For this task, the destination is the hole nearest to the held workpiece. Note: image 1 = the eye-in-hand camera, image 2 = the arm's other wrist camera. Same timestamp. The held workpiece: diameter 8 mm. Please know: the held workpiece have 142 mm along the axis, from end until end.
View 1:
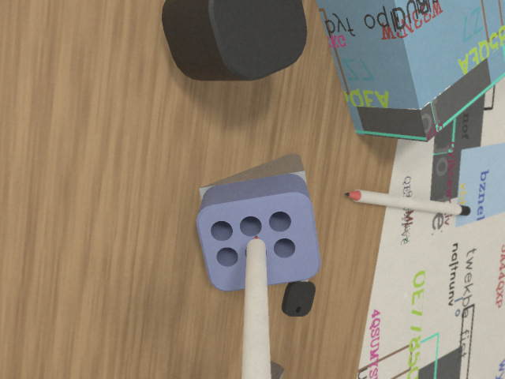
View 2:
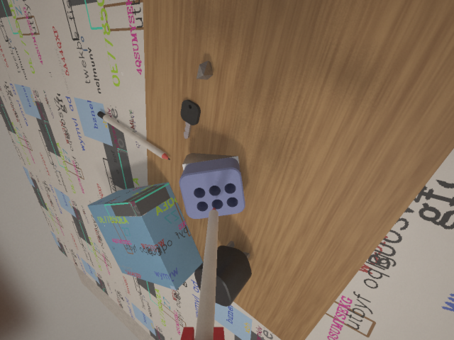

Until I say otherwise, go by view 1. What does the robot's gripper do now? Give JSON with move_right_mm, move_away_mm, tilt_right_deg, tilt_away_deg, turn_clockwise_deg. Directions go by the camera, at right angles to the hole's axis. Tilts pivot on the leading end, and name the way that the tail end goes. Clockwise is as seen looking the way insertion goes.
{"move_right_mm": -2.5, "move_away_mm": -1.3, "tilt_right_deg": 0, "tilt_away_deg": 0, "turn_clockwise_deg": 0}
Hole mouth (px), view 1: [250, 226]
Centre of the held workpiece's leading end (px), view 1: [256, 236]
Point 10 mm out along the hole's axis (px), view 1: [250, 235]
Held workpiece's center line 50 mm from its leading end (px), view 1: [256, 297]
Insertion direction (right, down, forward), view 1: [0.00, -0.33, 0.94]
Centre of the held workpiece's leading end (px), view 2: [214, 207]
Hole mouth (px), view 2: [217, 204]
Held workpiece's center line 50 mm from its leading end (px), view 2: [211, 244]
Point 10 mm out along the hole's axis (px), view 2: [217, 210]
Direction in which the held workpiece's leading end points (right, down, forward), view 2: [-0.01, -0.36, 0.93]
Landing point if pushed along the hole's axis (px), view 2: [214, 202]
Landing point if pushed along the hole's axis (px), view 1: [256, 229]
